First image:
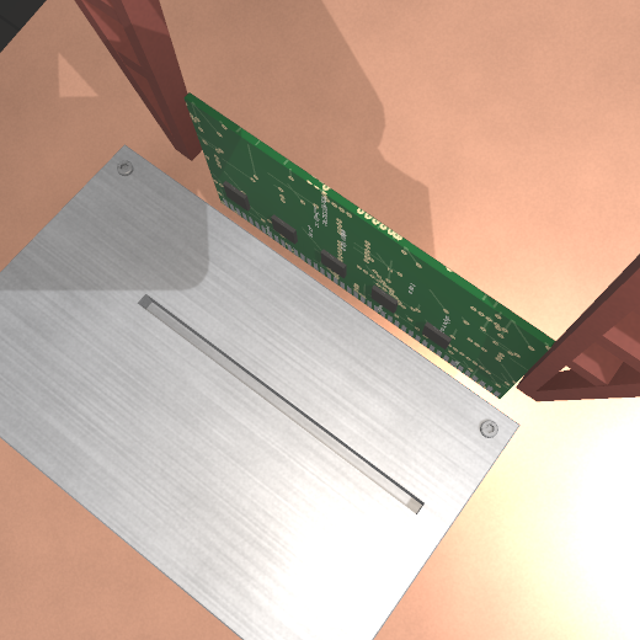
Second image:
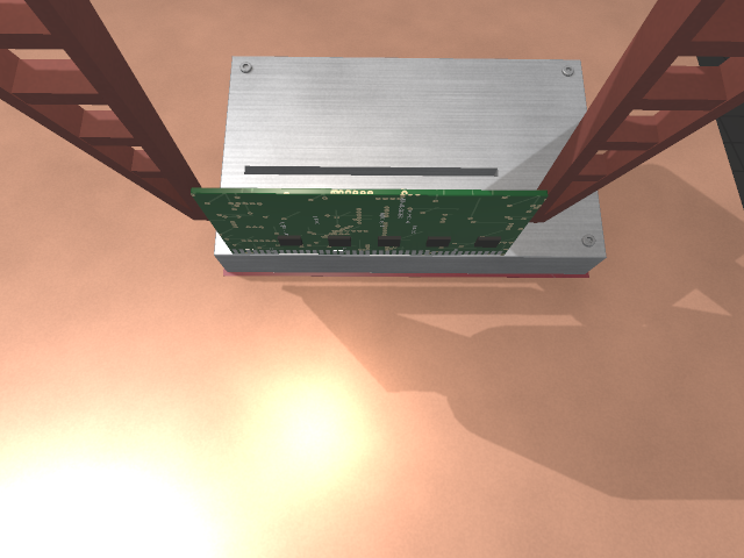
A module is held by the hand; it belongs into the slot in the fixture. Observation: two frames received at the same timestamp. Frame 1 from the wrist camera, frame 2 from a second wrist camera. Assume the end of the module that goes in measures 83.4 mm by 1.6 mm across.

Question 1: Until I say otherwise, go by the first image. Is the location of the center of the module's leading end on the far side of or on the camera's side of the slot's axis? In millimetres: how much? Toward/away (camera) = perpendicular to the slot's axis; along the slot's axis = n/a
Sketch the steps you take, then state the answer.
The first image: leading end at [356, 294], slot at [275, 399]
The second image: leading end at [368, 252], slot at [371, 171]
Let g be the gap along the axis, d the offset away from the first image's camera, and s the offset to the right in the first image
s ≈ 22.8 mm
In the first image it looks 14.7 mm out along the axis: 0.24 g + 0.93 d - 0.28 s = 14.7
In the second image it looks -24.5 mm out along the axis: 0.47 g - 0.6 d - 0.64 s = -24.5
Solving: g = 5.9 mm, d = 21.1 mm
Final answer: 21.1 mm to the far side
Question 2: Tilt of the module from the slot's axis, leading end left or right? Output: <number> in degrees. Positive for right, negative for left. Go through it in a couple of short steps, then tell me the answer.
Leading end at [356, 294]
30 mm back along its center line: [358, 240]
If it were straight, that would be at [358, 240]
The difference has a component of 0.0 px left
At about 5.01 px/mm, that's 0.0 / 5.01 = 0.0 mm
Its back end leans asin(0.0 / 30) = 0° that way
Final answer: 0
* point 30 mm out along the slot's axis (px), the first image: [260, 366]
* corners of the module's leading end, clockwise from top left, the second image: [239, 249], [497, 250], [497, 255], [238, 254]
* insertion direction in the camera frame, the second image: [-0.01, 0.29, 0.96]
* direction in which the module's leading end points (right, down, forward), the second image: [-0.01, 0.29, 0.96]
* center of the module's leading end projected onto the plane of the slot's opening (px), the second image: [368, 258]
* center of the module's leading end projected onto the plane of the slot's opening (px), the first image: [356, 303]
